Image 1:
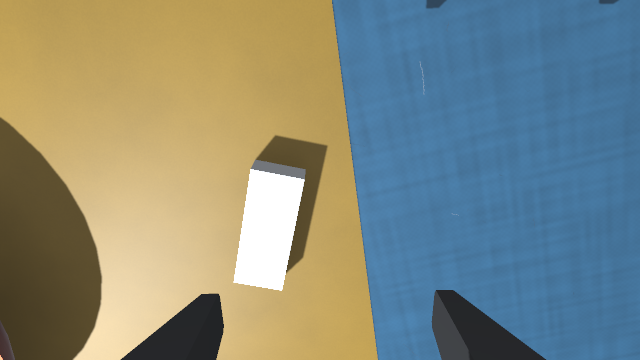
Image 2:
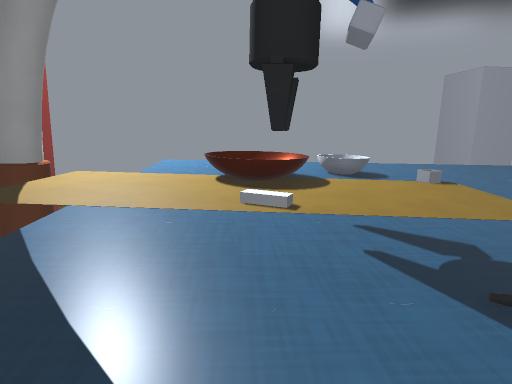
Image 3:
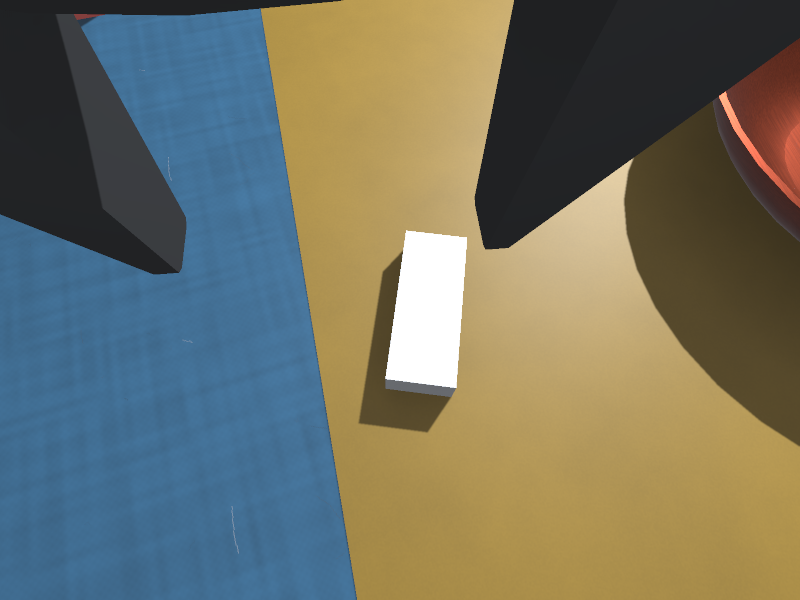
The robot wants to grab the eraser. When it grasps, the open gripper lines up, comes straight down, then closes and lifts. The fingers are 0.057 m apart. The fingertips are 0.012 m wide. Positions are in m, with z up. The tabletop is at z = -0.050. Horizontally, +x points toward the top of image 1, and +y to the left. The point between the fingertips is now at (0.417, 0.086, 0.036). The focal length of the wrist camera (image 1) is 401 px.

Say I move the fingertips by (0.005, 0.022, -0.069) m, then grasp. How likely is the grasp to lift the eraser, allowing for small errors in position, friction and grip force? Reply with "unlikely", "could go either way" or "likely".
unlikely

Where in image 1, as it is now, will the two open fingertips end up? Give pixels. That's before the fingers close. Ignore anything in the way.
(207, 192) and (340, 190)
